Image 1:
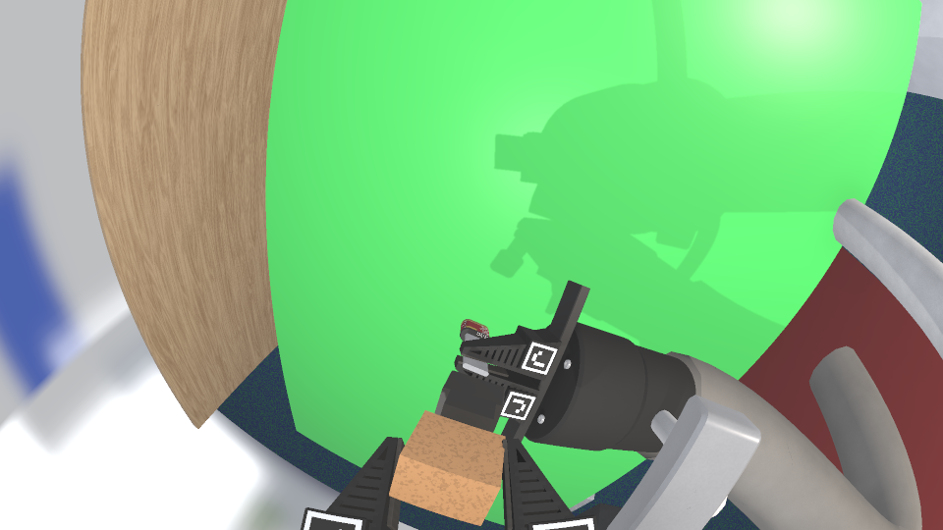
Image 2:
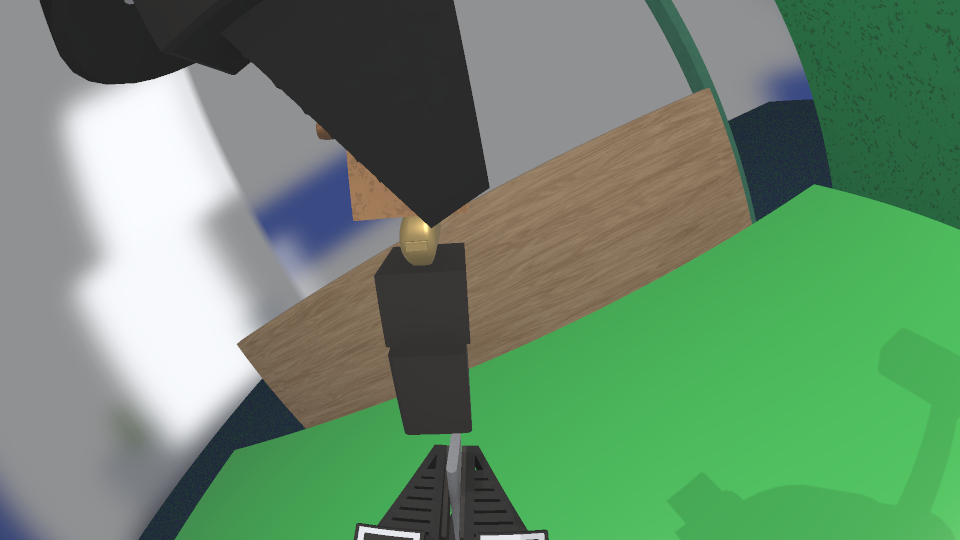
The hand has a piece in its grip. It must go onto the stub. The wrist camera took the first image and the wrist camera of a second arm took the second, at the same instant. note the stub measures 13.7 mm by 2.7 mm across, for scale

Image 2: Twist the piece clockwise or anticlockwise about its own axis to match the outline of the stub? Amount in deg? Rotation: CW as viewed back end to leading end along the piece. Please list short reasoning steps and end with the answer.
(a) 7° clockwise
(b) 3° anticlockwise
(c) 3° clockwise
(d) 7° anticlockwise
Across its leading end, its midline runs from (410, 397) to (470, 395)
Matched to the stub, that would run from (411, 395) to (470, 397)
So it's rolled about 7° anticlockwise
Final answer: a

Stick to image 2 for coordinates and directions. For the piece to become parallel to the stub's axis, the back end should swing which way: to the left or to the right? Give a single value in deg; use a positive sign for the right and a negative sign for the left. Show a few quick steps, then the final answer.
Leading end at (440, 396)
30 mm back along its center line: (425, 268)
If it were straight, that would be at (431, 275)
The difference has a component of 5.6 px to the left
At about 5.53 px/mm, that's 5.6 / 5.53 = 1.0 mm
Its back end leans asin(1.0 / 30) = 2° that way, so its leading end points to the right
Final answer: +2

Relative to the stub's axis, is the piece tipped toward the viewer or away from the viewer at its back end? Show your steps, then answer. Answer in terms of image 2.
Leading end at (440, 396)
30 mm back along its center line: (425, 268)
If it were straight, that would be at (431, 275)
The difference has a component of 8.9 px away from the viewer
At about 2.42 px/mm, that's 8.9 / 2.42 = 3.7 mm
Its back end leans asin(3.7 / 30) = 7° that way, so its leading end points toward the viewer
Final answer: Away

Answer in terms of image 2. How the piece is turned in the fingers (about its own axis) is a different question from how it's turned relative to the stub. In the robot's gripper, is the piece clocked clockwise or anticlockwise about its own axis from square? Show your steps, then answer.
Across its leading end, its midline runs from (410, 397) to (470, 395)
Square in the fingers, that would run from (411, 403) to (468, 389)
So it's rolled about 18° clockwise
Final answer: Clockwise

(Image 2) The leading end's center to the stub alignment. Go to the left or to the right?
Right

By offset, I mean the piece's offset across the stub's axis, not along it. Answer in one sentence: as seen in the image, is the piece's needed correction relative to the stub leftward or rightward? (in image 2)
Its needed correction is rightward.

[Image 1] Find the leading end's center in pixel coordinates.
(474, 391)

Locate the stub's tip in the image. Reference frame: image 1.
(475, 369)

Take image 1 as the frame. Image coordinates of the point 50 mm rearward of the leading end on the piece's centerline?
(453, 456)

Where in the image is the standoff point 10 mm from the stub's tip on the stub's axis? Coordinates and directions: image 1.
(475, 377)

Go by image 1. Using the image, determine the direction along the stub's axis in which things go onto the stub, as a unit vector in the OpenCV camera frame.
[0.00, -0.06, 1.00]

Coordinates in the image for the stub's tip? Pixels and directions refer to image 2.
(453, 451)

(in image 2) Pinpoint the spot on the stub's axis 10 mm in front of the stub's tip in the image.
(452, 428)

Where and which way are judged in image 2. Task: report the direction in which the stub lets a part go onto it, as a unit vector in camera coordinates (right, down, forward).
[-0.01, 0.90, 0.43]

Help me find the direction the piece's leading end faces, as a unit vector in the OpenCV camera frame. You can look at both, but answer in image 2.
[0.04, 0.95, 0.32]

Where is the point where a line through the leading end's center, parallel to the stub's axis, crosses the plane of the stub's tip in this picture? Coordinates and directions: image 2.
(445, 451)

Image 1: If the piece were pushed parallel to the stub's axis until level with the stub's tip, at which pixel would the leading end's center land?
(474, 373)

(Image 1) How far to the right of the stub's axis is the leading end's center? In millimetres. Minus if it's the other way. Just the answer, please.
-0.8

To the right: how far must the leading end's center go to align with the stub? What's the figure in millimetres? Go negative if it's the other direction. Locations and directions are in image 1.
+0.8
